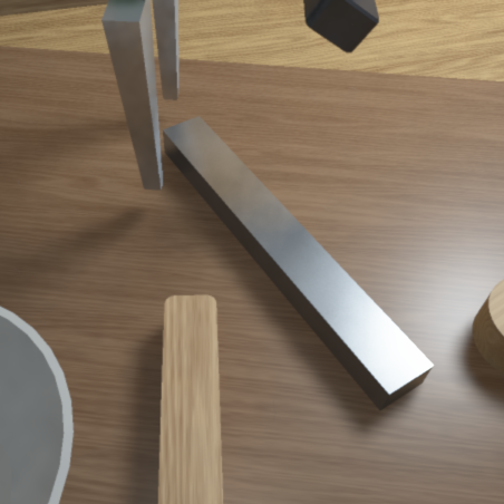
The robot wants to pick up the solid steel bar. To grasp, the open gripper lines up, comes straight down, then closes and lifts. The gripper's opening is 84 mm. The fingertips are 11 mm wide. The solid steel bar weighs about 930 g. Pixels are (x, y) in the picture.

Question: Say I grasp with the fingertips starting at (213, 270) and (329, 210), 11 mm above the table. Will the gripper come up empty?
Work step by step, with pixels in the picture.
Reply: Way in: clear.
The fingers overlap it by 8 mm from their tips.
Width at the pads: 28 mm
Once gripped, the pads press on it head-on.
Weight: about 930 g
Center of mass: (275, 240), 0 mm horizontally from the middle of where it's gripped
The pads can hold that.
Answer: No.
